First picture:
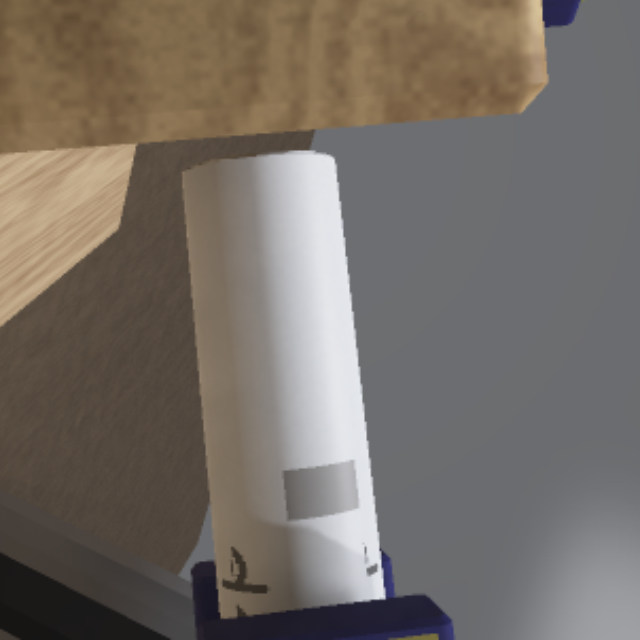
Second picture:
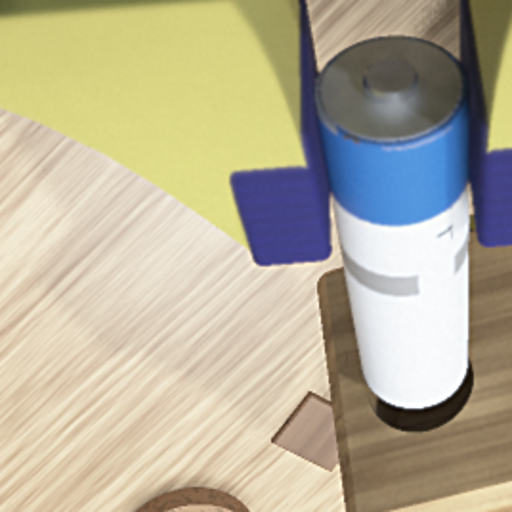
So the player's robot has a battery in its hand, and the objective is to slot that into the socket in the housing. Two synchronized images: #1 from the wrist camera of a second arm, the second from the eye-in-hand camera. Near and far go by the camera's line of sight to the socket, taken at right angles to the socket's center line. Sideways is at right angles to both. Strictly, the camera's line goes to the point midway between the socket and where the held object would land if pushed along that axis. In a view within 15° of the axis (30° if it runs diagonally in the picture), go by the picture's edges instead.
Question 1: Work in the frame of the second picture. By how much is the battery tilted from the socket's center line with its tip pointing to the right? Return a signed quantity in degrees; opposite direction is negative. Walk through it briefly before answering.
Tip at (414, 361)
50 mm back along its center line: (391, 86)
If it were straight, that would be at (291, 100)
The difference has a component of 95.5 px to the right
At about 10.98 px/mm, that's 95.5 / 10.98 = 8.7 mm
Its back end leans asin(8.7 / 50) = 10° that way, so its tip points to the left
=> -10

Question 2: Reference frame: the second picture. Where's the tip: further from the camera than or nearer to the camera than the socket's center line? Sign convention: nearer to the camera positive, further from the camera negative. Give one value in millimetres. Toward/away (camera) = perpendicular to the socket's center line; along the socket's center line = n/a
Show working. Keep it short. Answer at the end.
The second picture: tip at (414, 361), socket at (420, 382)
The first picture: tip at (257, 164), socket at (273, 132)
Let g be the gap along the axis, d the offset away from the second picture's camera, and s the offset to the right in the second picture
s ≈ 0.5 mm
In the second picture it looks 2.8 mm out along the axis: 0.51 g + 0.86 d = 2.8
In the first picture it looks 2.8 mm out along the axis: 1.0 g = 2.8
Solving: g = 2.8 mm, d = 1.6 mm
=> -1.6
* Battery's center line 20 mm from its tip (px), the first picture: (280, 384)
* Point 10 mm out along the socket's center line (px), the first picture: (282, 239)
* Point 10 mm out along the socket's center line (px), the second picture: (403, 346)
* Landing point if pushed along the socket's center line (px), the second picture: (419, 371)
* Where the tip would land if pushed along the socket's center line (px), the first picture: (255, 133)
